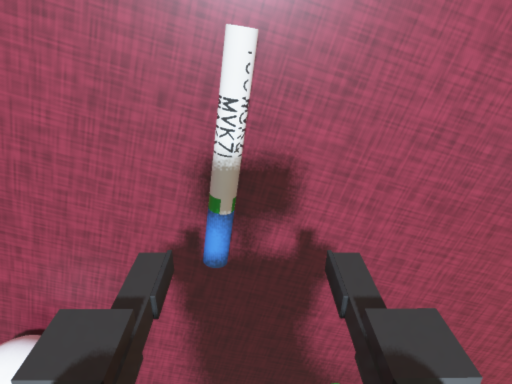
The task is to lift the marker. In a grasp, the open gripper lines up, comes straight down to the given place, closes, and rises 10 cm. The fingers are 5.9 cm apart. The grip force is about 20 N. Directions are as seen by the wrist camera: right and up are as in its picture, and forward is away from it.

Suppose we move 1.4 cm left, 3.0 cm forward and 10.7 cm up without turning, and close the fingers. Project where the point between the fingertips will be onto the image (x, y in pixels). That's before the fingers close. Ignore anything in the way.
[222, 23]

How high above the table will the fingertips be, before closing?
0.8 cm

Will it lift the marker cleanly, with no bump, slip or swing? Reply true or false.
true

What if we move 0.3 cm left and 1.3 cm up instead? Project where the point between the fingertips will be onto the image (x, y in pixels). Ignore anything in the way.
[243, 225]
